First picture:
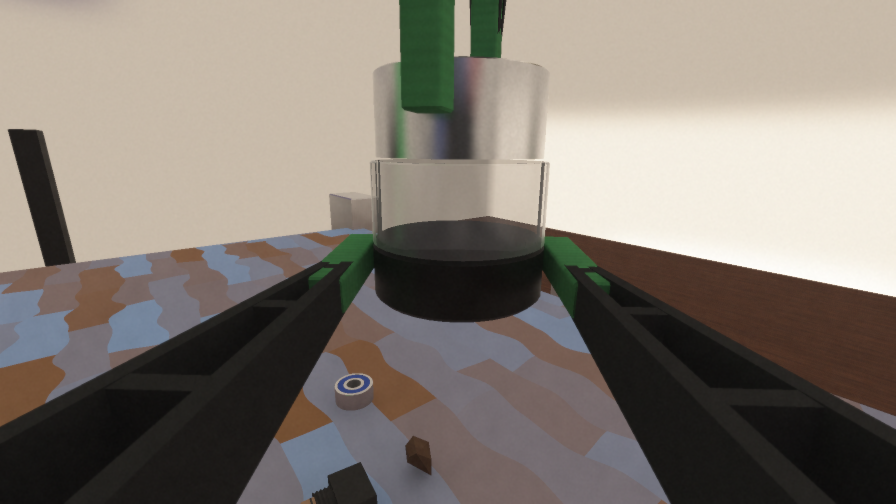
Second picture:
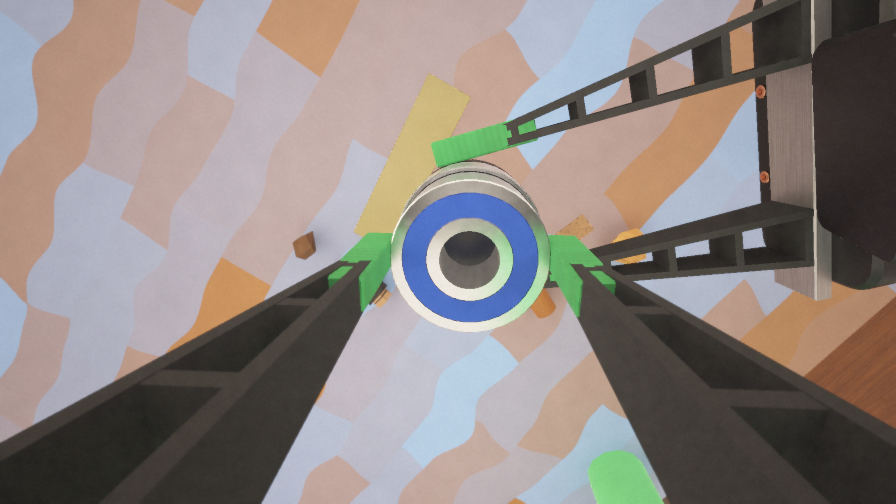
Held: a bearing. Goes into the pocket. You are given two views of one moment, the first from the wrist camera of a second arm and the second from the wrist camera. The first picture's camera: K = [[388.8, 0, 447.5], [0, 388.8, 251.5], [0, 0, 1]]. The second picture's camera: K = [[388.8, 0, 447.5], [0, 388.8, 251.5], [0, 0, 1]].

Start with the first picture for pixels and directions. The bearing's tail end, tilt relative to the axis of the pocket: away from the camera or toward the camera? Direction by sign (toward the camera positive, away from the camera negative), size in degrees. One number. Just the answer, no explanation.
0
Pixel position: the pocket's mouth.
(459, 160)
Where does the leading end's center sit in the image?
(459, 157)
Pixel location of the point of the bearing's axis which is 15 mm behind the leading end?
(460, 96)
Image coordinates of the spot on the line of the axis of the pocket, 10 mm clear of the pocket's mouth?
(460, 120)
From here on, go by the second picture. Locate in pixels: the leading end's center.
(469, 241)
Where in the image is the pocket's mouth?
(469, 240)
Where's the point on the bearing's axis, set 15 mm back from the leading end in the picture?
(469, 255)
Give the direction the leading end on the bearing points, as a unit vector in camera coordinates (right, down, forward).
[0.05, -0.29, 0.96]
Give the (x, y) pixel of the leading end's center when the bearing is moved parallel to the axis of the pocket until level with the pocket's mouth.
(469, 240)
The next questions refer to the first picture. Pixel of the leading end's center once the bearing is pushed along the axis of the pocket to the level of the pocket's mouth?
(459, 160)
